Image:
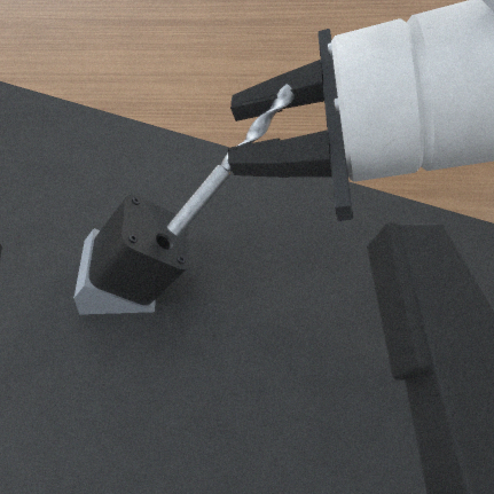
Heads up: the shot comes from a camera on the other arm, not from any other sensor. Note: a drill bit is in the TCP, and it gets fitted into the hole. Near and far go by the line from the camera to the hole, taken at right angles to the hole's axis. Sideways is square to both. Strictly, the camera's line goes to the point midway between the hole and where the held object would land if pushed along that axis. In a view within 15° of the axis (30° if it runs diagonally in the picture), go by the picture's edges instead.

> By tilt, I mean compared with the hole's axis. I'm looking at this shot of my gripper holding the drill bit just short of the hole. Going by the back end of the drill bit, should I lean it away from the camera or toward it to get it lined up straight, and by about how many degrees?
Toward the camera, 34°
